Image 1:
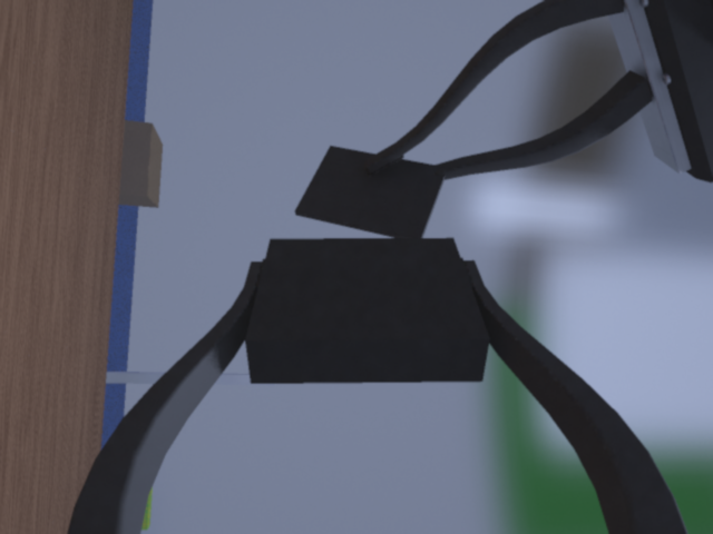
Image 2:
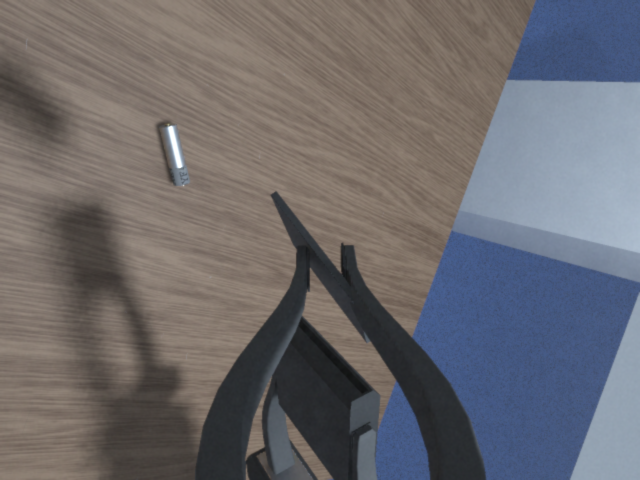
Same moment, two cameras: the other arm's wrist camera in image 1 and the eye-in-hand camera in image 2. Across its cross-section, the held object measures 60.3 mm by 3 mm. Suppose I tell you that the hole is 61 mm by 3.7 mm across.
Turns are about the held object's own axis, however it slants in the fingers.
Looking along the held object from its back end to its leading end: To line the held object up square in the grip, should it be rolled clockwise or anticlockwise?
Clockwise
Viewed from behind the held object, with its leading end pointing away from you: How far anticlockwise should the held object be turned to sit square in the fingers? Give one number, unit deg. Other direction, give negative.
-32.4
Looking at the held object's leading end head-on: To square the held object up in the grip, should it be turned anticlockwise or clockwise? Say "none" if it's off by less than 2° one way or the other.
Anticlockwise
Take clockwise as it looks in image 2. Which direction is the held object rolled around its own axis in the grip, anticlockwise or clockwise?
Anticlockwise
